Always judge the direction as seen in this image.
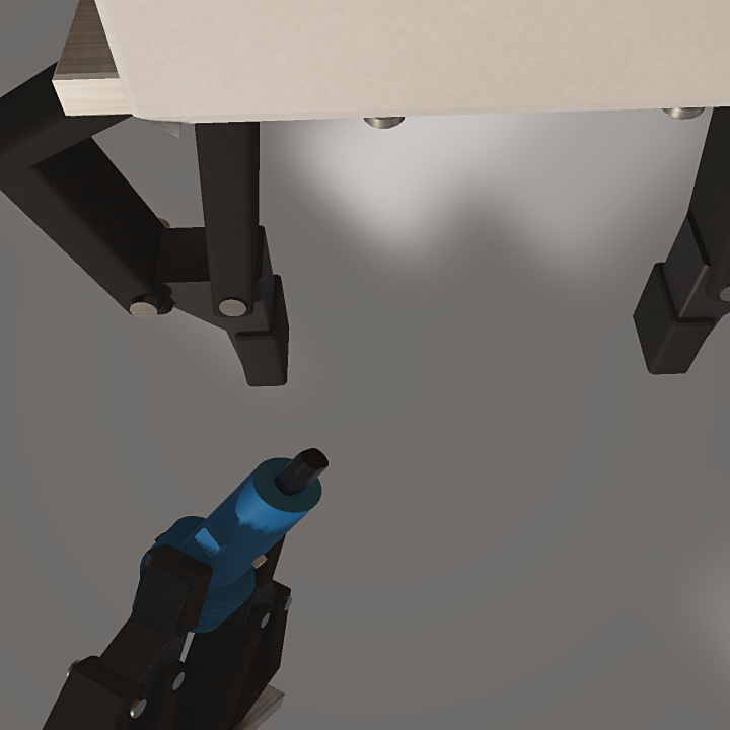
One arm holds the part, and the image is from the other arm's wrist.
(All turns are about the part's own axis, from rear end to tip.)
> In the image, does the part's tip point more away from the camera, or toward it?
toward
